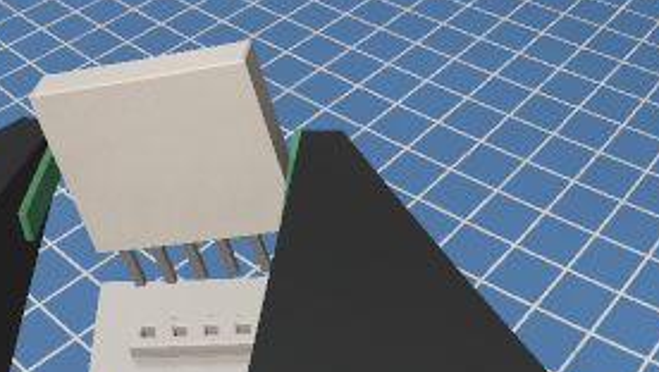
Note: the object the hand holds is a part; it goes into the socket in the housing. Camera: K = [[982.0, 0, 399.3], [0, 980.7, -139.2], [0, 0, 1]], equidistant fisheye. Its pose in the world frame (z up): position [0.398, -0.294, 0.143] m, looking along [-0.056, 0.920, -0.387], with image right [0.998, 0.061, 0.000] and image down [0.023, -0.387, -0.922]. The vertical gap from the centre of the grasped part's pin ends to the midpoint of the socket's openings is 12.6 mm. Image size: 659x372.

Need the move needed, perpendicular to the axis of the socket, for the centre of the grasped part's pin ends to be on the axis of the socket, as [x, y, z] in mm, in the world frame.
[0.0, 0.0, 0.0]
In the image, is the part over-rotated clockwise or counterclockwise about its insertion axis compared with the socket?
clockwise
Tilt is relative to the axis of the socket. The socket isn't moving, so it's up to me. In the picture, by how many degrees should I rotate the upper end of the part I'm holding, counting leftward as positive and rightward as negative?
-11°
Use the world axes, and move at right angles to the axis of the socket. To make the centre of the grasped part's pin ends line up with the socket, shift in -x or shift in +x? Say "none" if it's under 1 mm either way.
none
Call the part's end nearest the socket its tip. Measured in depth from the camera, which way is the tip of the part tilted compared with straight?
Toward the camera
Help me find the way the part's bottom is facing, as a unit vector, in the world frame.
[0.23, -0.10, -0.97]
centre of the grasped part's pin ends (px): [219, 275]
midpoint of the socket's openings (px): [228, 328]
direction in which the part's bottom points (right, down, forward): [0.22, 0.94, 0.27]
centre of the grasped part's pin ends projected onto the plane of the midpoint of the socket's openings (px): [228, 328]
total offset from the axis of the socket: 0 mm
